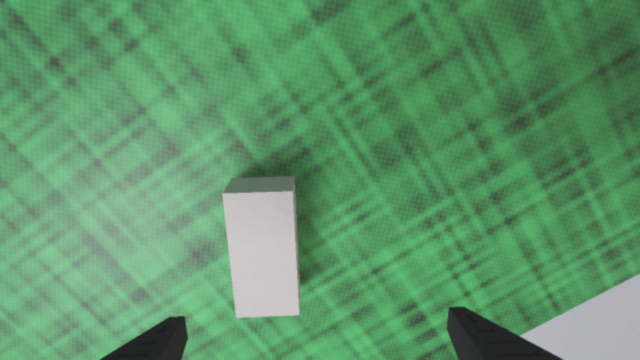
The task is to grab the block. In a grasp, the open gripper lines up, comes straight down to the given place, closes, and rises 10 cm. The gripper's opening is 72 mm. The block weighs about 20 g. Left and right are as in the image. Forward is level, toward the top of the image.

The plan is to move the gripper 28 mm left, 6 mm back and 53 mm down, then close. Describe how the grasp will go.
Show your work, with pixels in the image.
Open fingertips: [155, 252] and [334, 246]
Their height above the table: 5 mm
Way in: clear.
The fingers overlap it by 12 mm from their tips.
Width at the pads: 24 mm
Once gripped, the pads press on it head-on.
Weight: about 20 g
Center of mass: [265, 246], 3 mm horizontally from the middle of where it's gripped
The pads can hold that.
Answer: It's held firmly, and lifts cleanly.
